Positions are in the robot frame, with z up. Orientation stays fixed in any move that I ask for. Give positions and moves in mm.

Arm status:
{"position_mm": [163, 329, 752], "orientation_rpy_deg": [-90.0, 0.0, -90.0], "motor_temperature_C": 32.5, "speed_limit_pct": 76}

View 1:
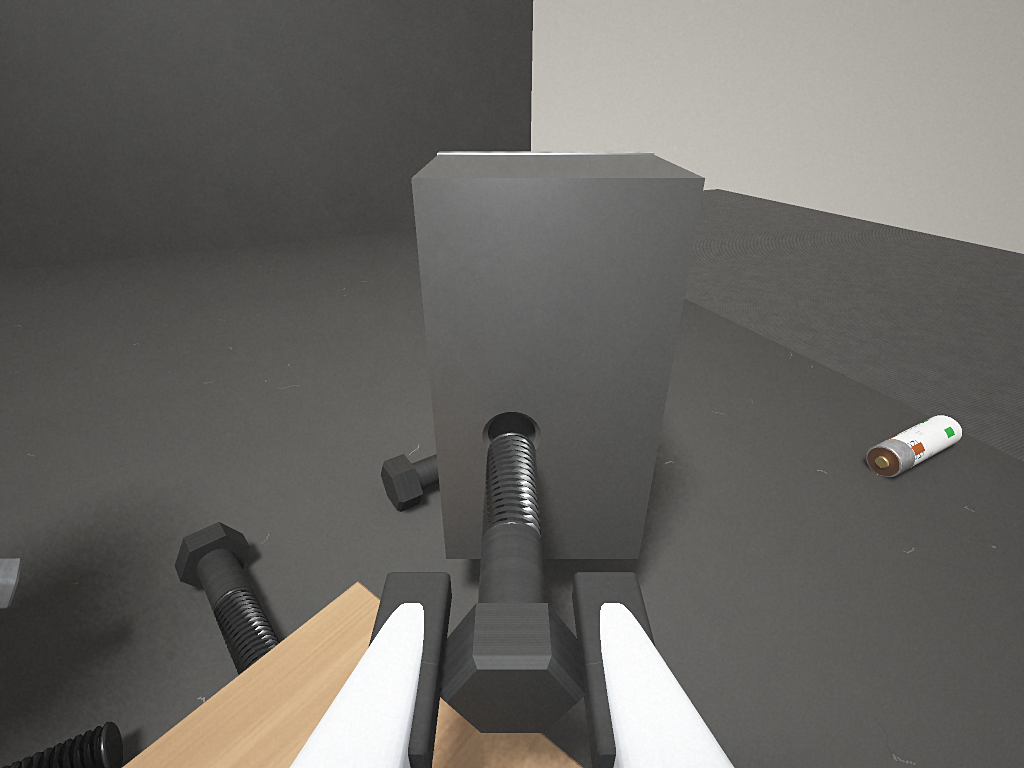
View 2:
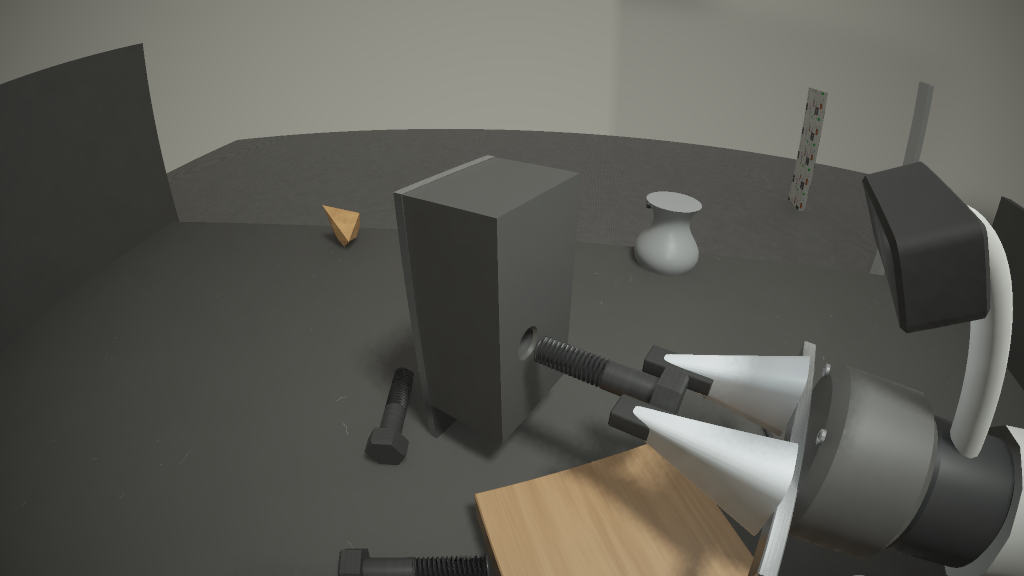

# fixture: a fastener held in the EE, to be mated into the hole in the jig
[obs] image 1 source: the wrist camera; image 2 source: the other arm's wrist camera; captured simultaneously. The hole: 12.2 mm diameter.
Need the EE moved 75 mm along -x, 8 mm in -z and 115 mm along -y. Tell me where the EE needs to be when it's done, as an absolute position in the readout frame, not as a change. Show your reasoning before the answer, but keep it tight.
Now at [163, 329, 752]
Move by [-75, -115, -8]
x: 163 - 75 = 88
y: 329 - 115 = 214
z: 752 - 8 = 744
Answer: [88, 214, 744]
